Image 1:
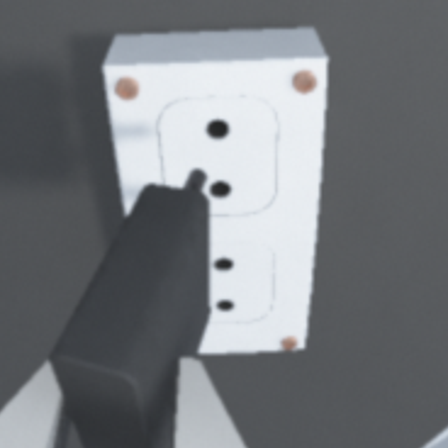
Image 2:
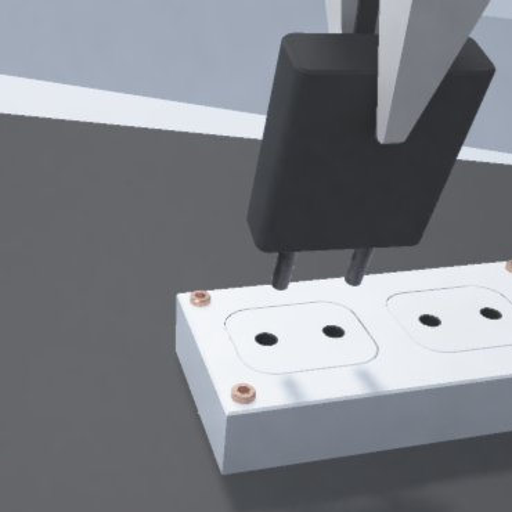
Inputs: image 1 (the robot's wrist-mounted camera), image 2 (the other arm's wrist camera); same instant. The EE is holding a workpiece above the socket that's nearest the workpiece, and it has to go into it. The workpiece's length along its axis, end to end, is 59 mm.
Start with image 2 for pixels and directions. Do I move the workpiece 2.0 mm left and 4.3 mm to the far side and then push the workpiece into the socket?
No. Swing the workpiece's back end 6.4° left and 12.1° to the far side, pivoting on its tip. Turn it 2.4° counterclockwise, as seen from its back end. Then make that move, and push it straight in.
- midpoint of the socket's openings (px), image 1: (219, 160)
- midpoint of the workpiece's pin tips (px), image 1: (199, 207)
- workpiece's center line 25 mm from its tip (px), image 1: (167, 285)
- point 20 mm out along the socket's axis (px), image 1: (220, 210)
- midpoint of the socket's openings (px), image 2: (300, 335)
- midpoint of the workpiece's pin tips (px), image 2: (316, 283)
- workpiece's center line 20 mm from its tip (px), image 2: (336, 219)
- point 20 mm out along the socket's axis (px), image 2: (310, 269)
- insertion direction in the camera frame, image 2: [-0.04, 0.78, 0.63]
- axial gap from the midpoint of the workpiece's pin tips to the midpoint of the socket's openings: 18.7 mm
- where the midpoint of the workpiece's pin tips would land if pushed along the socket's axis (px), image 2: (306, 345)
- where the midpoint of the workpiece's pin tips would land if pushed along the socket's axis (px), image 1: (200, 161)
